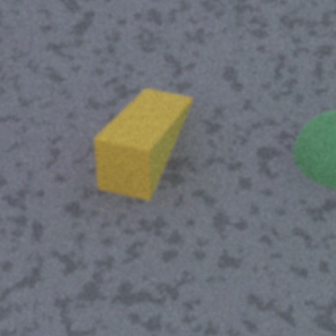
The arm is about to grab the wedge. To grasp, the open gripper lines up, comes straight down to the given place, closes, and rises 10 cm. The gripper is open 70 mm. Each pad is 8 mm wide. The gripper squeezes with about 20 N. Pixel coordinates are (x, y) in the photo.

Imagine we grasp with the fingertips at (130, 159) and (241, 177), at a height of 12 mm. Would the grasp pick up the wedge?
No.
